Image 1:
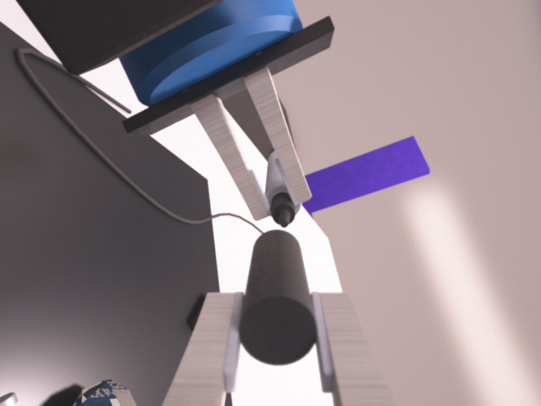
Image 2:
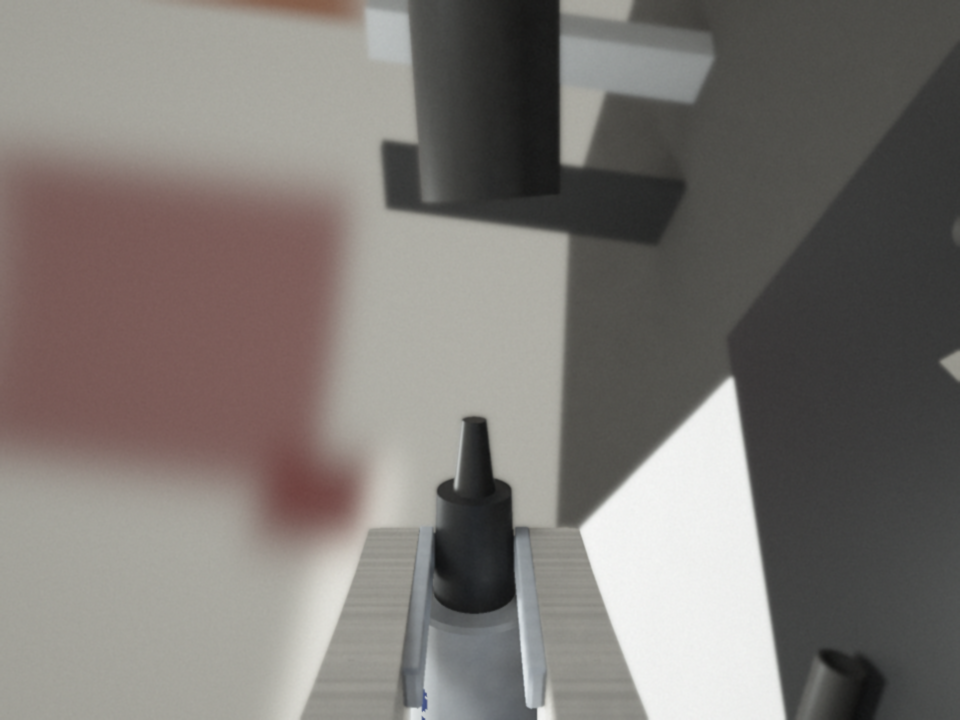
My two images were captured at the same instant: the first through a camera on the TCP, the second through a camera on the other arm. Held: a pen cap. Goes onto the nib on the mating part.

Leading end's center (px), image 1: (276, 252)
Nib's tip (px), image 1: (284, 224)
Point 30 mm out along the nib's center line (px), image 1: (286, 261)
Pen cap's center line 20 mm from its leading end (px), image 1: (277, 279)
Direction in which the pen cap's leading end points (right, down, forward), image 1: [0.02, -0.24, 0.97]
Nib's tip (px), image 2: (474, 419)
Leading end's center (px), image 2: (491, 199)
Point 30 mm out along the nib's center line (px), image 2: (474, 184)
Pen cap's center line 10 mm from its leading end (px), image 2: (487, 107)
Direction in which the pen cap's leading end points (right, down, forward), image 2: [0.05, 0.95, 0.30]
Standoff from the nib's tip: 27.9 mm
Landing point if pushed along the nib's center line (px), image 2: (489, 427)
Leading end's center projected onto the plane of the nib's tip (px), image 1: (276, 219)
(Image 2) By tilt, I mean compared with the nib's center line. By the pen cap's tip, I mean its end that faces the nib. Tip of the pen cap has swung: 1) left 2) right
2
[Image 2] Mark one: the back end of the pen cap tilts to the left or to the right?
left
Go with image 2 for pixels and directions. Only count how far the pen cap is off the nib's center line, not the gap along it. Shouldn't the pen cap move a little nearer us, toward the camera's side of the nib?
No
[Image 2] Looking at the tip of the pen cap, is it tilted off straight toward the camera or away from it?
Away
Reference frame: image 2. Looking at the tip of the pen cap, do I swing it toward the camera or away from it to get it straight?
Toward
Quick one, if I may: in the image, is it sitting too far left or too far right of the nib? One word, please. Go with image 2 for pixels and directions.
right
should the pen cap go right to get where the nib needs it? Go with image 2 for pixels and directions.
no
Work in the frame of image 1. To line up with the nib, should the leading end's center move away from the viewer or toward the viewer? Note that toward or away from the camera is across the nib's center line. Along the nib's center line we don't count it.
Away
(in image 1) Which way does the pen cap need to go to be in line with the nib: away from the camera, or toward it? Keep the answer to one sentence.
It needs to go away from the camera.
